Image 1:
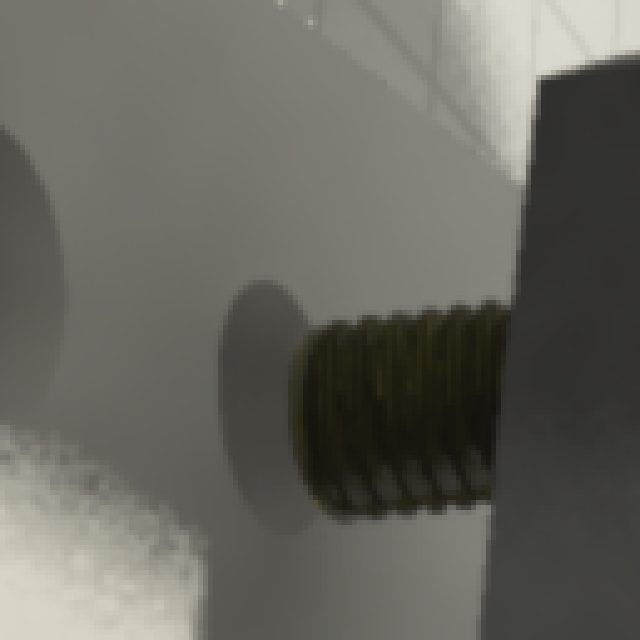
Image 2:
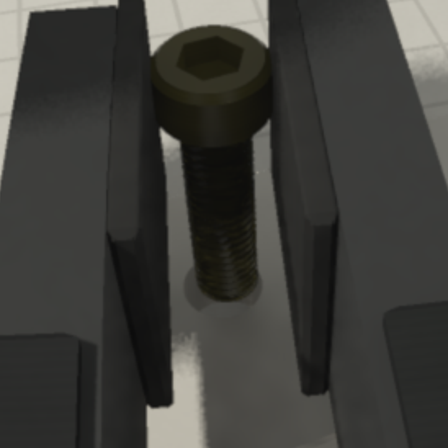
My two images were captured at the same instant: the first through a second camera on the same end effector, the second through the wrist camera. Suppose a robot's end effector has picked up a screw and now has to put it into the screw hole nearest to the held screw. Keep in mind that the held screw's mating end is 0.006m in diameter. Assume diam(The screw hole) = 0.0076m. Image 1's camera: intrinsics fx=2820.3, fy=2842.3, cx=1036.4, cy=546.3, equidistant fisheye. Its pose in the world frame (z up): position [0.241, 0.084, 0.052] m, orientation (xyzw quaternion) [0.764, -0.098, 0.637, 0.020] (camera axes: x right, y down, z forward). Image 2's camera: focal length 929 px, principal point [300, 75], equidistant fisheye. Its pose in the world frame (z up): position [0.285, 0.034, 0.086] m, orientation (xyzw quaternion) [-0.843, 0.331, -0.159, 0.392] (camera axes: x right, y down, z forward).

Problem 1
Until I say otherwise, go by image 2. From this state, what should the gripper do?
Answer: It's lined up and straight, so slide it straight in.
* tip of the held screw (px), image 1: [328, 423]
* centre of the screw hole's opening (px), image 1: [276, 407]
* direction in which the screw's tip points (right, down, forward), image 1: [-0.98, 0.09, 0.19]
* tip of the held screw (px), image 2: [227, 278]
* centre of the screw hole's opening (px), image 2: [222, 285]
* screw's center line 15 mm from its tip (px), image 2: [218, 167]
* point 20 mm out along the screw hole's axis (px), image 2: [209, 133]
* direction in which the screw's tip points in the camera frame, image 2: [-0.01, 0.77, 0.64]
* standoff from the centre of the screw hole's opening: 0.002 m
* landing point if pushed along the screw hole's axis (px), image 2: [228, 288]
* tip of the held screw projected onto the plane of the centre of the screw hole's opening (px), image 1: [281, 429]
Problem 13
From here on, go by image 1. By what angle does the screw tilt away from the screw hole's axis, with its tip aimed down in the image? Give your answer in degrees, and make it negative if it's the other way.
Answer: 0
